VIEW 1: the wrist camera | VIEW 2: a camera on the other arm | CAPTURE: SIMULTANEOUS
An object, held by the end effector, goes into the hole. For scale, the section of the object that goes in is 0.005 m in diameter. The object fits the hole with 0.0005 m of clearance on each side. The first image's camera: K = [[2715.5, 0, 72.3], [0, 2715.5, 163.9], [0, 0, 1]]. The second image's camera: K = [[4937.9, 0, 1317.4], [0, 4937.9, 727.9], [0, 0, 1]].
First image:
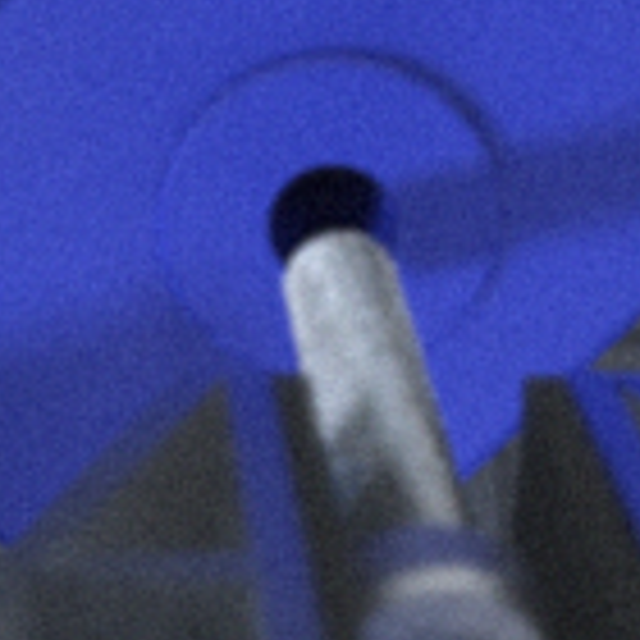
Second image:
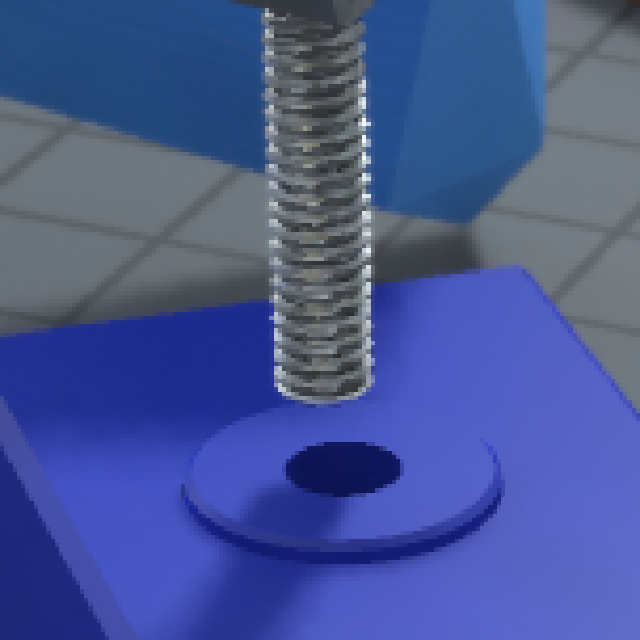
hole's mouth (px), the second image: (343, 468)
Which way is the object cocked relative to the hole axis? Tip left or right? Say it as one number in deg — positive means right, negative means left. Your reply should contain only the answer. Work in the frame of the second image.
0
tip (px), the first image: (341, 282)
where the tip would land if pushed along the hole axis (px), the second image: (326, 464)
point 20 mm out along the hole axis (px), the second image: (333, 105)
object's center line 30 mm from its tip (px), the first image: (428, 622)
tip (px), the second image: (324, 386)
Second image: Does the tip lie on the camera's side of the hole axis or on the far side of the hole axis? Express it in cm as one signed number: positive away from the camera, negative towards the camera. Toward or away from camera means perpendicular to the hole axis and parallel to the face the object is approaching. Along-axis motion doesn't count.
0.0
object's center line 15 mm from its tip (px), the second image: (315, 112)
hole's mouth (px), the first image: (331, 225)
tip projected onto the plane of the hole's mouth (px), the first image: (331, 245)
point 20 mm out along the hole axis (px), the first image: (380, 412)
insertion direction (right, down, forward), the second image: [-0.08, 0.86, 0.51]
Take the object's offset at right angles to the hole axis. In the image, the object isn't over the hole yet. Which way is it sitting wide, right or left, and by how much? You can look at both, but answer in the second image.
Left, 1 mm
